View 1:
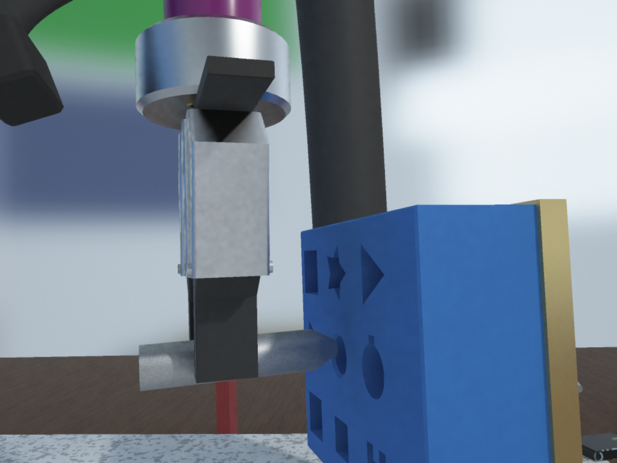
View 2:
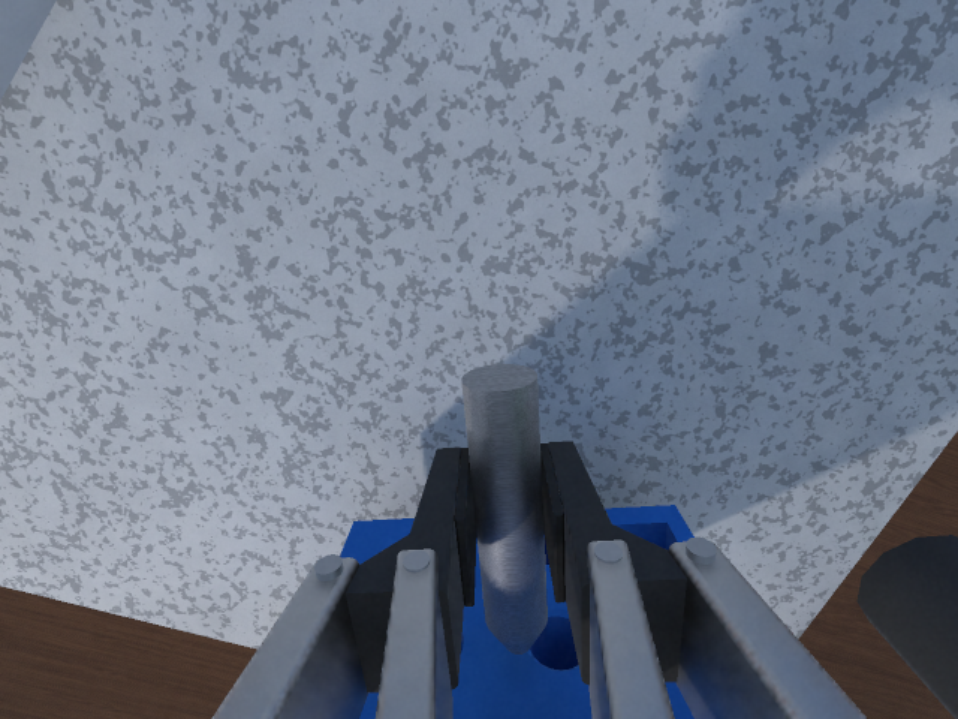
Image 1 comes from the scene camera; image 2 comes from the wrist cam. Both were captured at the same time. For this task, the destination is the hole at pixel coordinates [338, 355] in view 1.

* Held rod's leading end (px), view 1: (334, 347)
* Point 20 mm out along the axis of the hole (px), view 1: (296, 359)
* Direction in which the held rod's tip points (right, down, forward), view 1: [0.95, -0.03, 0.30]
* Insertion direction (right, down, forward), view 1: [0.96, -0.02, 0.29]
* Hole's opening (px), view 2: (558, 637)
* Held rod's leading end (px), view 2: (518, 643)
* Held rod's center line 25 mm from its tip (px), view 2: (513, 572)
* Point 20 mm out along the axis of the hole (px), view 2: (556, 586)
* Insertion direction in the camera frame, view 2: [0.07, 0.94, 0.33]
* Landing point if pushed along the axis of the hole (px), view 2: (519, 657)
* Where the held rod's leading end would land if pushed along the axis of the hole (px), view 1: (347, 346)
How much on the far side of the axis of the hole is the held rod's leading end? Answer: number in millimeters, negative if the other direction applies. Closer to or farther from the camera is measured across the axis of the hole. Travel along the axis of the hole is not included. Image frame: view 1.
-13
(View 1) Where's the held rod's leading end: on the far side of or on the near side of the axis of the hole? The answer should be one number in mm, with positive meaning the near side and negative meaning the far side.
13
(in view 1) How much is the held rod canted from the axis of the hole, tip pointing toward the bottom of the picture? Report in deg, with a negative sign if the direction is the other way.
-1
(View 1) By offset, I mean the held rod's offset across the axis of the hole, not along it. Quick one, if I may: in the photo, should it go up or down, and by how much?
Down, 4 mm
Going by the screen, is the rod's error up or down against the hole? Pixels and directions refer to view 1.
The error is up on the screen.
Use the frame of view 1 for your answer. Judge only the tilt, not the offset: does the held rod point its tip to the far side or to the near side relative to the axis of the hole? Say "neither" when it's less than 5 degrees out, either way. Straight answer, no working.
neither
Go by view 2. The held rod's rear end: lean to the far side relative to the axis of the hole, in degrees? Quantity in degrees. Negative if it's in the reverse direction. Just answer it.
1
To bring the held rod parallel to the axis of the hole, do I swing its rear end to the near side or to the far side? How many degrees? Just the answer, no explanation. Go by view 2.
Near side, 1 degree
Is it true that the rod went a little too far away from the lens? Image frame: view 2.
No
